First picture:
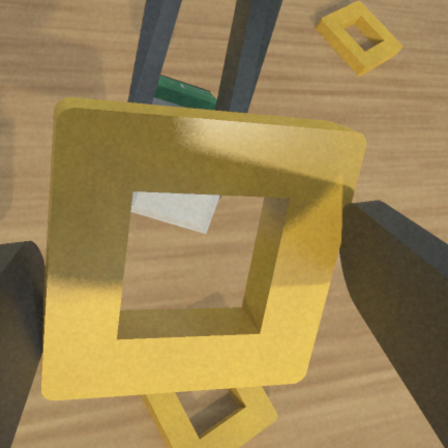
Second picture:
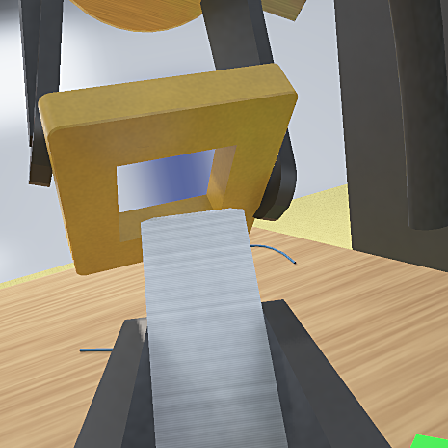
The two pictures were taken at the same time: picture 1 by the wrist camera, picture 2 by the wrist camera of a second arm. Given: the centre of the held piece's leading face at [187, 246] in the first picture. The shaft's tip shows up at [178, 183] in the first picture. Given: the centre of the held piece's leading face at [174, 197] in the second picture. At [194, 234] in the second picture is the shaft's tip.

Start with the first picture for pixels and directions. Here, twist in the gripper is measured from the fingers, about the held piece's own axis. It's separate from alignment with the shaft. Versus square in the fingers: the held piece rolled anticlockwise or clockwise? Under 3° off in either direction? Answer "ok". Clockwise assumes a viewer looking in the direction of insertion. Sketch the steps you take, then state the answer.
Across its leading end, its midline runs from [46, 244] to [309, 247]
Square in the fingers, that would run from [49, 278] to [312, 217]
So it's rolled about 15° clockwise
Final answer: Clockwise
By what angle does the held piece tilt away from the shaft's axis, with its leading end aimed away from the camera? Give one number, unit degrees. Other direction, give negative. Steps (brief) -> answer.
Leading end at [187, 246]
10 mm back along its center line: [206, 275]
If it were straight, that would be at [191, 272]
The difference has a component of 5.9 px further from the camera
At about 6.2 px/mm, that's 5.9 / 6.2 = 1.0 mm
Its rear end leans asin(1.0 / 10) = 6° that way, so its leading end points nearer to the camera
Final answer: -6
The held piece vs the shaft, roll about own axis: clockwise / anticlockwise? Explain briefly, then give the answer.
Across its leading end, its midline runs from [46, 244] to [309, 247]
Matched to the shaft, that would run from [50, 219] to [302, 268]
So it's rolled about 11° anticlockwise
Final answer: Anticlockwise
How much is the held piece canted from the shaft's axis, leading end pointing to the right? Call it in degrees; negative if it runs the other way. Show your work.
Leading end at [187, 246]
10 mm back along its center line: [206, 275]
If it were straight, that would be at [191, 272]
The difference has a component of 14.8 px to the right
At about 6.82 px/mm, that's 14.8 / 6.82 = 2.2 mm
Its rear end leans asin(2.2 / 10) = 13° that way, so its leading end points to the left
Final answer: -13
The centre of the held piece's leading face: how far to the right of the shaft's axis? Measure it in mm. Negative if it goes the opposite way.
0.2
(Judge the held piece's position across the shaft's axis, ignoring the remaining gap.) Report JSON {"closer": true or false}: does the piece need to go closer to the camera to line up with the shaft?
{"closer": true}
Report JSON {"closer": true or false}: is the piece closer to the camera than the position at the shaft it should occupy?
{"closer": false}
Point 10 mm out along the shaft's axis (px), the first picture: [180, 199]
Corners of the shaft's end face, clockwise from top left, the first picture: [154, 139], [223, 161], [200, 225], [133, 205]
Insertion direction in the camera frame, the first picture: [-0.02, -0.30, 0.95]
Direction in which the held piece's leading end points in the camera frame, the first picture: [-0.25, -0.35, 0.90]
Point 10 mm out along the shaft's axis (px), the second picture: [188, 190]
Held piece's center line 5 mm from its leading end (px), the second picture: [166, 179]
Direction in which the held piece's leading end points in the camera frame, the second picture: [0.35, 0.84, -0.42]
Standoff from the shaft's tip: 13.7 mm
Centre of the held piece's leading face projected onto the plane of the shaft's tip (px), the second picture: [180, 253]
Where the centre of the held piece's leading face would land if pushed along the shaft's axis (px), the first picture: [184, 218]
